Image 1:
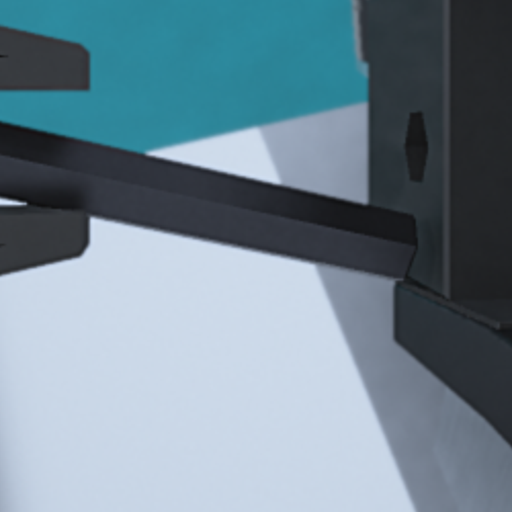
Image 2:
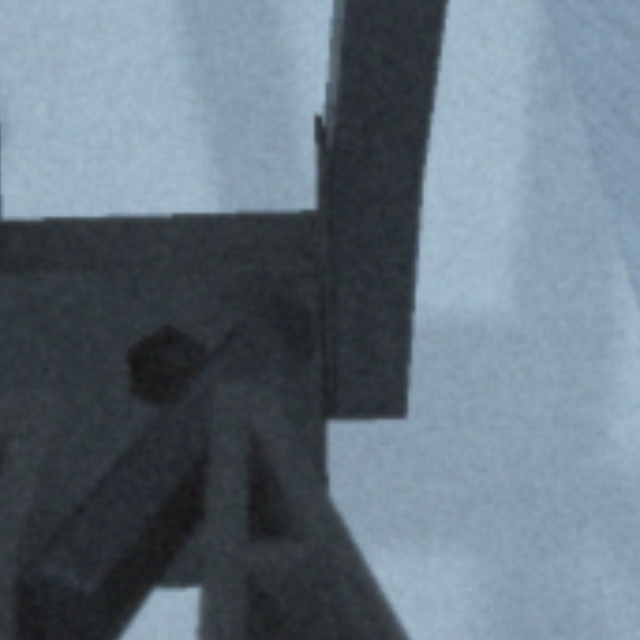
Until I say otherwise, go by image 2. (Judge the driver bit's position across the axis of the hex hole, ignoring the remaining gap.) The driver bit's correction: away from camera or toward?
Away from the camera.

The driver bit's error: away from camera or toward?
Toward the camera.

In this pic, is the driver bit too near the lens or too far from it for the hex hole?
Too near

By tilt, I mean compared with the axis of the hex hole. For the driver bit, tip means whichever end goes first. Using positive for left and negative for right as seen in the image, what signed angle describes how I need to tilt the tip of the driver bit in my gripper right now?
14°

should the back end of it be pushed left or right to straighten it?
right

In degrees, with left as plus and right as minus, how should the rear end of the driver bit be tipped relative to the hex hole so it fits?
-14°

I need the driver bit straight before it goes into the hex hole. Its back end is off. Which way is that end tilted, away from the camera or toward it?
Toward the camera.

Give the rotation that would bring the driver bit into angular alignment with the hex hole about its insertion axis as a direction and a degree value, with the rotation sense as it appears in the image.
clockwise 10 deg

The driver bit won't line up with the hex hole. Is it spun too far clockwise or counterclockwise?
It's spun 10° too far counterclockwise.

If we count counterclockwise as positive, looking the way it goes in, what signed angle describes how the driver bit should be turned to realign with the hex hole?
-10°

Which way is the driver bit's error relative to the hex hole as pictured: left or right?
Right

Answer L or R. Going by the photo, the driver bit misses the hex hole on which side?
R
